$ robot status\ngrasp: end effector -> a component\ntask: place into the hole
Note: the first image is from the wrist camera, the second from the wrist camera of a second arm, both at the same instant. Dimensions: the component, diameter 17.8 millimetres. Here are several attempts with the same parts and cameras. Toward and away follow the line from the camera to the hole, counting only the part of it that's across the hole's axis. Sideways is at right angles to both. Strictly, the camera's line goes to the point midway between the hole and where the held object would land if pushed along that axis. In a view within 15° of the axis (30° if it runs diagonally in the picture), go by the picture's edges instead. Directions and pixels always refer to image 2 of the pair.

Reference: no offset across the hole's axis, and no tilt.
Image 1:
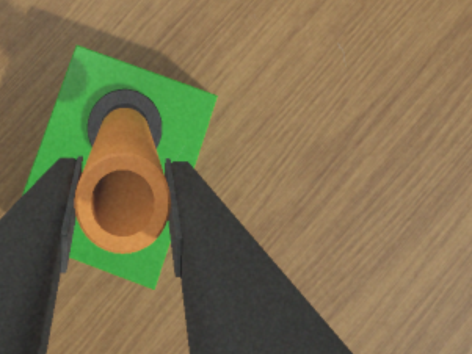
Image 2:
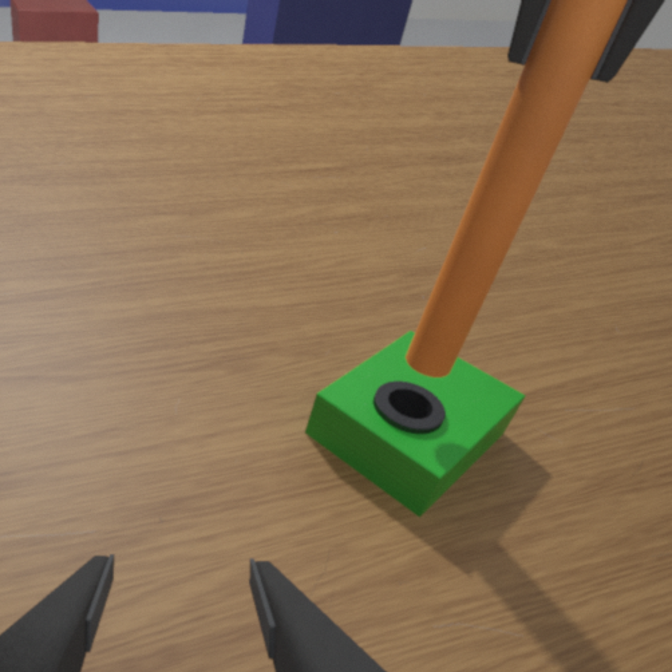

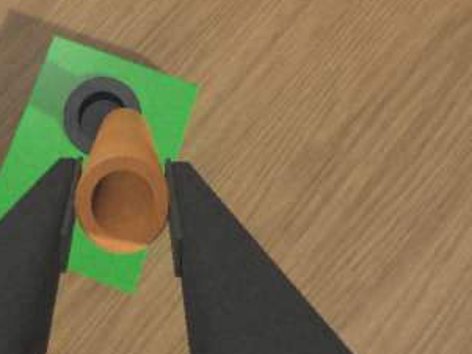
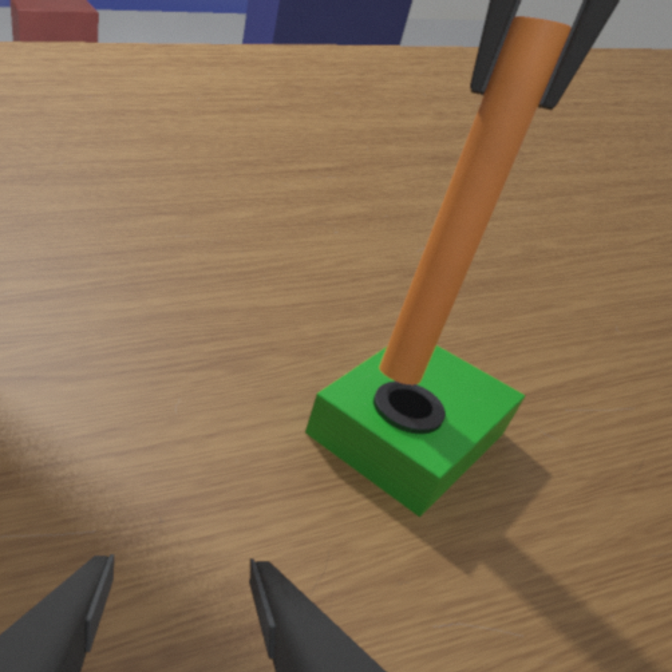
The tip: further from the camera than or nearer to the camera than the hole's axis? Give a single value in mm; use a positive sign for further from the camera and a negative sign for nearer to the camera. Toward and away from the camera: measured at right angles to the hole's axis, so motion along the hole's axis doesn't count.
6.9

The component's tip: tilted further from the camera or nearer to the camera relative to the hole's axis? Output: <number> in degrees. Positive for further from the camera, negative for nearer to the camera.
-12.0
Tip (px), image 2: (400, 373)
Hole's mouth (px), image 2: (410, 403)

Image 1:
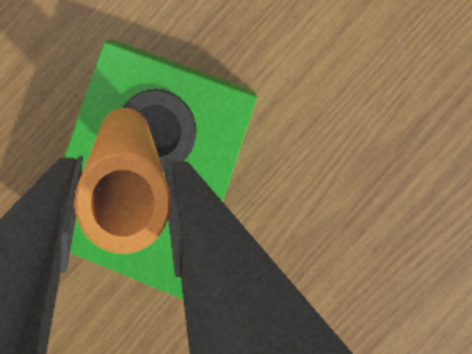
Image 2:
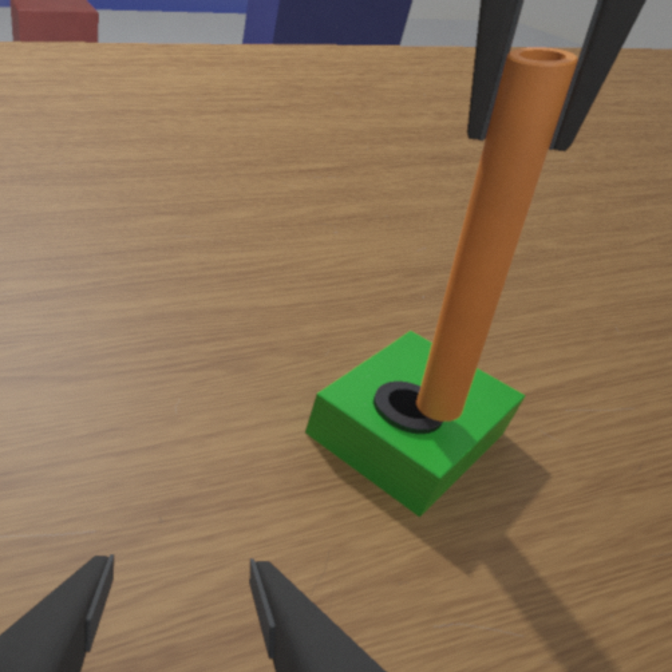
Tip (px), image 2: (439, 405)
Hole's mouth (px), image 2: (410, 403)

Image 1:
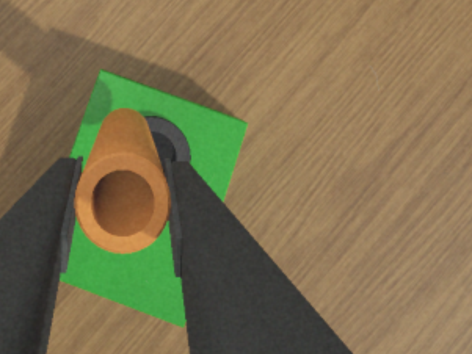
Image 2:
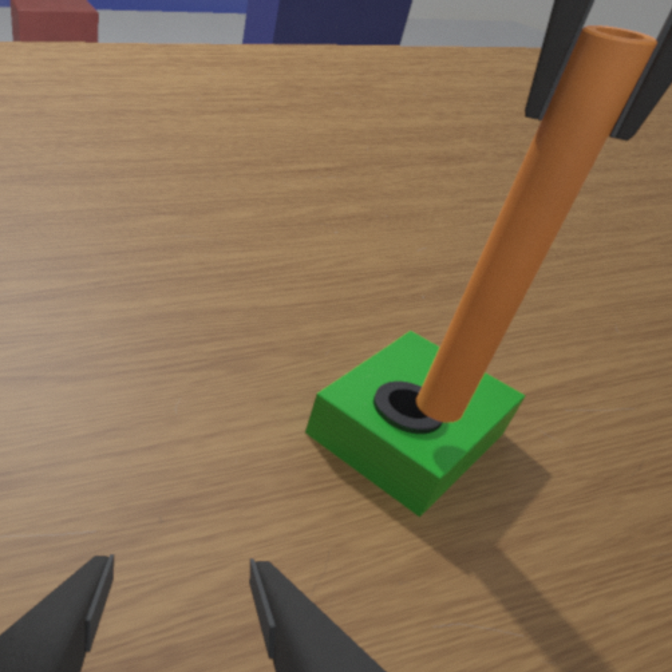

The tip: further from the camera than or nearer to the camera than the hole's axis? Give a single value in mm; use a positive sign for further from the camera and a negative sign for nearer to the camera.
-9.0

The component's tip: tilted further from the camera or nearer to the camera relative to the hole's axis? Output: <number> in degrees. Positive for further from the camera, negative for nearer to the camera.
0.0
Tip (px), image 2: (439, 406)
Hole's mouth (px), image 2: (410, 403)

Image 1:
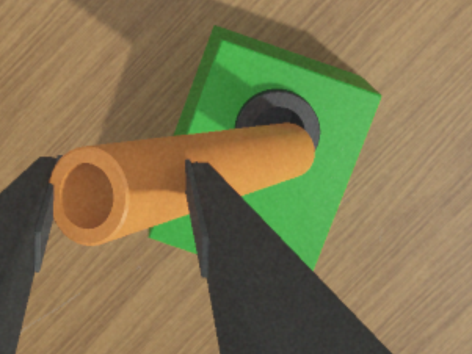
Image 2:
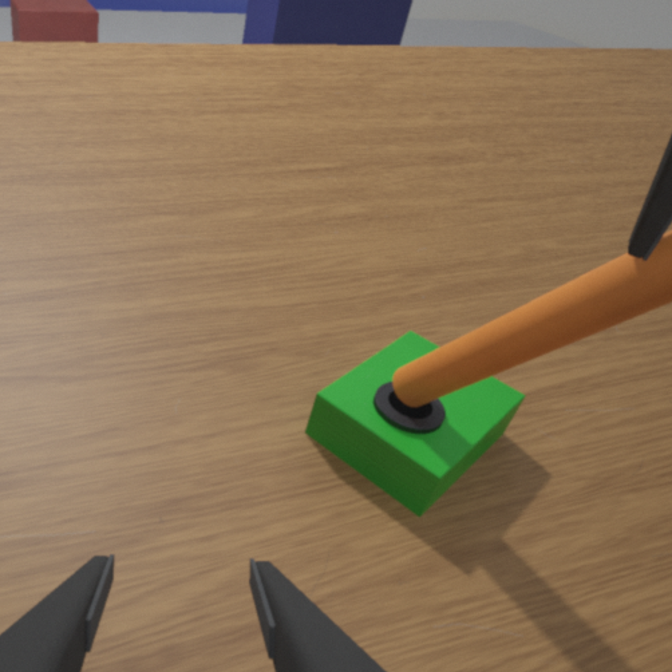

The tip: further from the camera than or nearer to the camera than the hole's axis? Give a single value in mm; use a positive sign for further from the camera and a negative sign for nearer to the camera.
4.1

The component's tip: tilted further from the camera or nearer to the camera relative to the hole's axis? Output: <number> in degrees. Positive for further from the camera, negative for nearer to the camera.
16.5
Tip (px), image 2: (410, 386)
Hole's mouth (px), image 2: (410, 403)

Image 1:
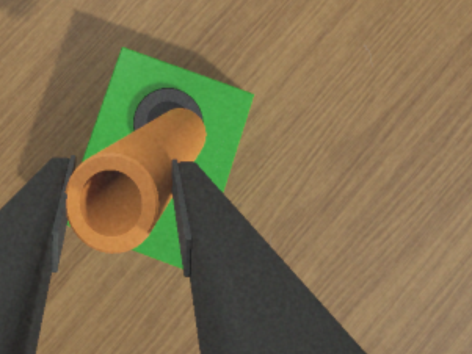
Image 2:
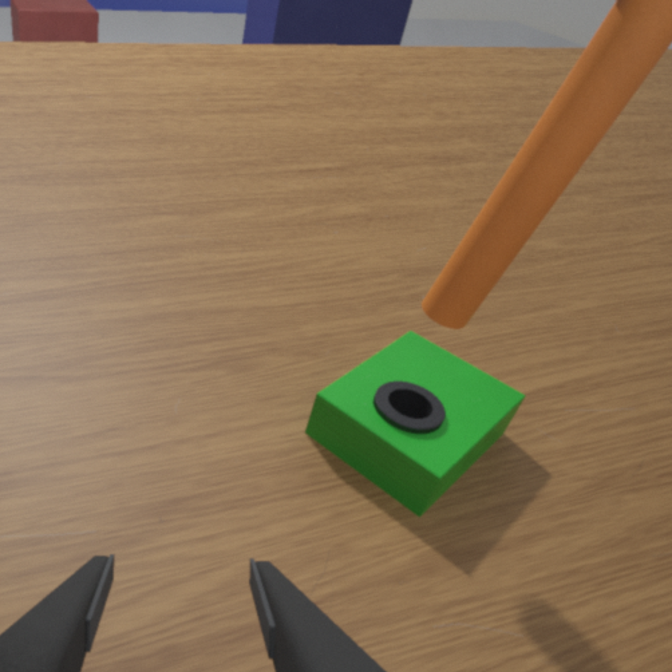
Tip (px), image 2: (444, 313)
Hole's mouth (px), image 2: (410, 403)
